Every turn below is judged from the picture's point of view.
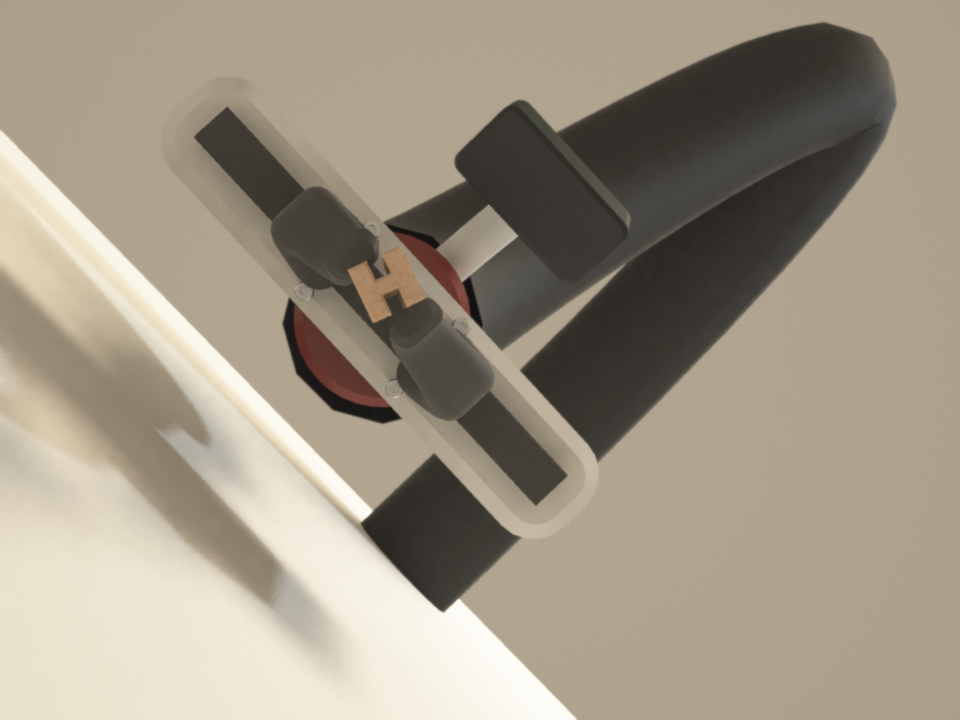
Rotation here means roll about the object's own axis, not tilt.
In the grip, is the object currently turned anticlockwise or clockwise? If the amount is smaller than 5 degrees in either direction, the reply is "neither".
clockwise
